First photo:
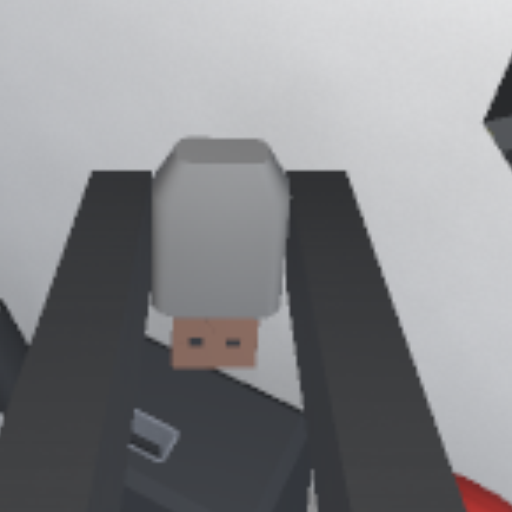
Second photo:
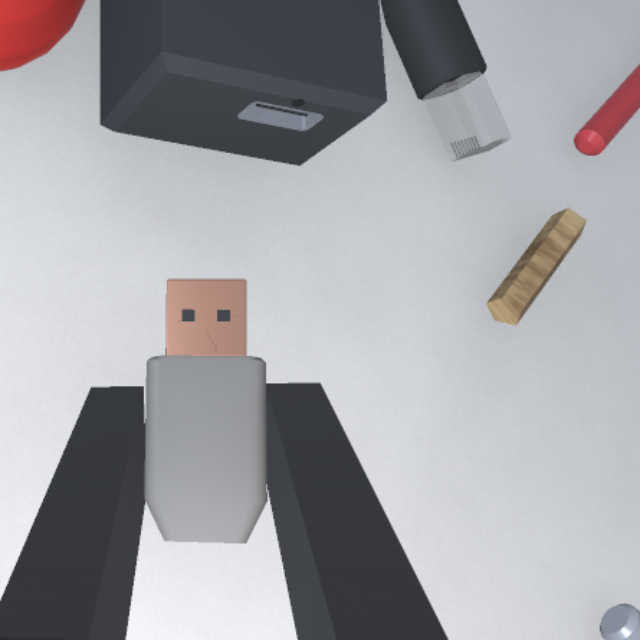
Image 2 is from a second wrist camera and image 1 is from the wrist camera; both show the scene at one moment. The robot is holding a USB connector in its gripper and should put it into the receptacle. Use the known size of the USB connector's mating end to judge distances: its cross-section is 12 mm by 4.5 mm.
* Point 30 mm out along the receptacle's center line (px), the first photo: (126, 318)
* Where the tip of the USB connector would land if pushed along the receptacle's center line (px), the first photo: (214, 468)
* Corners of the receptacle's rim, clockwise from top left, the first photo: (113, 401), (176, 433), (161, 460), (96, 426)
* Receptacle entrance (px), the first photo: (136, 429)
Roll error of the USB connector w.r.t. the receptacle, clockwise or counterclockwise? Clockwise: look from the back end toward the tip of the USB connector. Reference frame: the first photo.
Counterclockwise
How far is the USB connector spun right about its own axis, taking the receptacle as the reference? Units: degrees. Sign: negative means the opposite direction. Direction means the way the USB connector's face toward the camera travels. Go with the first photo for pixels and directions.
28
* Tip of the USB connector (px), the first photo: (213, 355)
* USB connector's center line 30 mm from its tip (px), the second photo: (205, 480)
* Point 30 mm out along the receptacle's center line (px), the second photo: (289, 288)
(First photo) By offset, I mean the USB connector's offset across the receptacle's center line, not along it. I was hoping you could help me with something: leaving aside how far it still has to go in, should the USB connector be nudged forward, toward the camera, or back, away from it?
back
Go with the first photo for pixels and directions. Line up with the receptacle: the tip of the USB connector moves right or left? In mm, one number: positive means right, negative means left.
-13
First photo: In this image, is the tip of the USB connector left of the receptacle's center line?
No
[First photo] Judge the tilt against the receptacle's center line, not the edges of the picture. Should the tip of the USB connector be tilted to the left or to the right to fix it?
The tip should be tilted to the right.
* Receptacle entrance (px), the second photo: (280, 116)
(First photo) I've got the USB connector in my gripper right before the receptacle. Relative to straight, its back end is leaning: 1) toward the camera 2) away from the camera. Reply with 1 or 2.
2
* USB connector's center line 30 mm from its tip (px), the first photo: (220, 203)
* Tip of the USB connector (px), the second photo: (206, 282)
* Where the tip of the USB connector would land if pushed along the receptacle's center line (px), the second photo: (201, 101)
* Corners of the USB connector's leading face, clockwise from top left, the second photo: (166, 278), (246, 278), (245, 285), (167, 285)
